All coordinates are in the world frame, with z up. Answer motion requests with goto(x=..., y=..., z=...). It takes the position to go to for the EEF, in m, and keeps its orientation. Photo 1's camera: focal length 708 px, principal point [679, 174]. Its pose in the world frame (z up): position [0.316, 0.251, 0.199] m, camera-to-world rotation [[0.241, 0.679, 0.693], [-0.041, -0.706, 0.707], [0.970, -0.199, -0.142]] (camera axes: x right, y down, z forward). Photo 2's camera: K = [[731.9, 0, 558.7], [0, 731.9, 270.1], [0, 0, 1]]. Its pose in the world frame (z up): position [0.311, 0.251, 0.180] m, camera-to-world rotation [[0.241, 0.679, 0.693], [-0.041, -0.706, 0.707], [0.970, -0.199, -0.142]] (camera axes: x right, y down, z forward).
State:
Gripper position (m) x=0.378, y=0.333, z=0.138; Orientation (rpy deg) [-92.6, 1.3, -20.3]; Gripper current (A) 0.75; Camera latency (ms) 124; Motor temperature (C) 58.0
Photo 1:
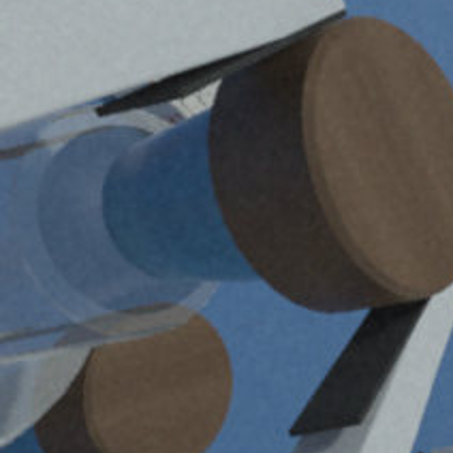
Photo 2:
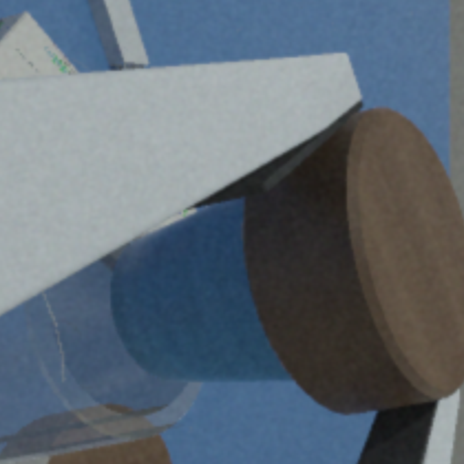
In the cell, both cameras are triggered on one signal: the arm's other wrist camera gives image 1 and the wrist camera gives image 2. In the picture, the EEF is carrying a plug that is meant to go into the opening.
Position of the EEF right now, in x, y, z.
x=0.378, y=0.333, z=0.138

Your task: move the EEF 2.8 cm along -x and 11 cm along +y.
goto(x=0.350, y=0.443, z=0.138)
